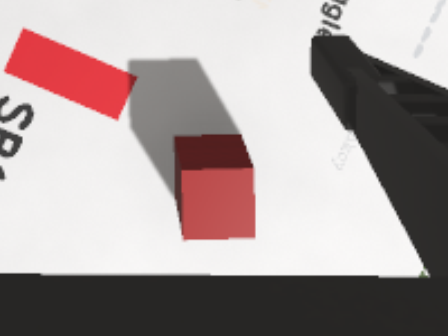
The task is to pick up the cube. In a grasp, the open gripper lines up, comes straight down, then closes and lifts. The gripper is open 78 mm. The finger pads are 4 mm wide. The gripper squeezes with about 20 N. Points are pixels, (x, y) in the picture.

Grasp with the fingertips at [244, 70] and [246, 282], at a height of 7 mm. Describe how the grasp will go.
It's held firmly, and lifts cleanly.
